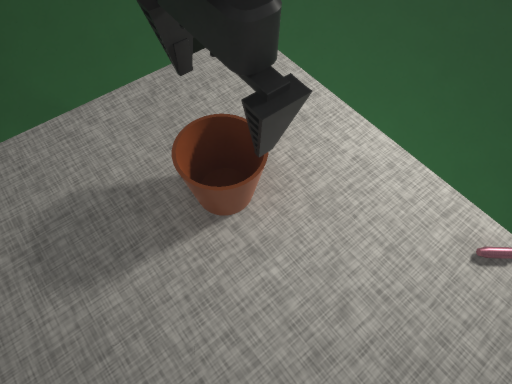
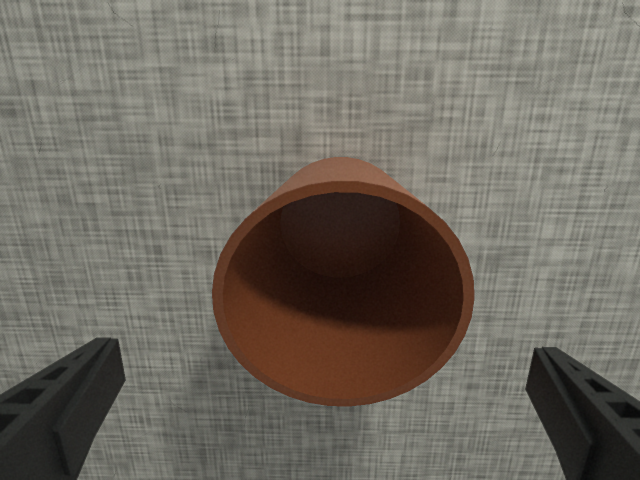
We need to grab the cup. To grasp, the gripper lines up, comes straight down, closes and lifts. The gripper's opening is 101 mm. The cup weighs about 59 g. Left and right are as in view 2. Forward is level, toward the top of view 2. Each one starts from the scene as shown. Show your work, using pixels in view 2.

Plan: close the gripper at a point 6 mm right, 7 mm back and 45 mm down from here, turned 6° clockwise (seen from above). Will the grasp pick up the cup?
Open fingertips: [192, 277] and [494, 311]
Their height above the table: 66 mm
Way in: clear.
The fingers overlap it by 5 mm from their tips.
Width at the pads: 84 mm
Once gripped, the pads press on it head-on.
Weight: about 59 g
Center of mass: [340, 253], 3 mm horizontally from the middle of where it's gripped
The pads can hold that.
Answer: Yes.

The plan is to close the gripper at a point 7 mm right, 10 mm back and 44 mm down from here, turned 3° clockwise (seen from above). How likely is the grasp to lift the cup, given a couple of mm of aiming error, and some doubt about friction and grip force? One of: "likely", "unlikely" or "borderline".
Open fingertips: [196, 294] and [499, 312]
Their height above the table: 66 mm
Way in: clear.
The fingers overlap it by 4 mm from their tips.
Width at the pads: 84 mm
Once gripped, the pads press on it head-on.
Weight: about 59 g
Center of mass: [340, 253], 2 mm horizontally from the middle of where it's gripped
The pads can hold that.
Answer: likely

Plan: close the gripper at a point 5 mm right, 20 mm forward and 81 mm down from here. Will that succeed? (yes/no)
Open fingertips: [207, 180] and [478, 185]
Their height above the table: 30 mm
Way in: clear.
The fingers overlap it by 40 mm from their tips.
Width at the pads: 75 mm
Once gripped, the pads press on it about 20° from head-on.
Weight: about 59 g
Center of mass: [340, 253], 29 mm horizontally from the middle of where it's gripped
The pads can hold that.
Answer: yes

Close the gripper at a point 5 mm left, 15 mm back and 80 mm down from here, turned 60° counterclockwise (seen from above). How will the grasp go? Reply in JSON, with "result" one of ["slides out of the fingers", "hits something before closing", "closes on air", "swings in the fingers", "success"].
Open fingertips: [255, 354] and [386, 161]
Their height above the table: 31 mm
Way in: a finger hits the cup at [382, 185].
Answer: {"result": "hits something before closing"}

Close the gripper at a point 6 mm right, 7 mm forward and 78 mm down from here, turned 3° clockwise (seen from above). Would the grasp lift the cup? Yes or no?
Open fingertips: [210, 210] and [476, 225]
Their height above the table: 32 mm
Way in: clear.
The fingers overlap it by 38 mm from their tips.
Width at the pads: 80 mm
Once gripped, the pads press on it head-on.
Weight: about 59 g
Center of mass: [340, 253], 15 mm horizontally from the middle of where it's gripped
The pads can hold that.
Answer: Yes
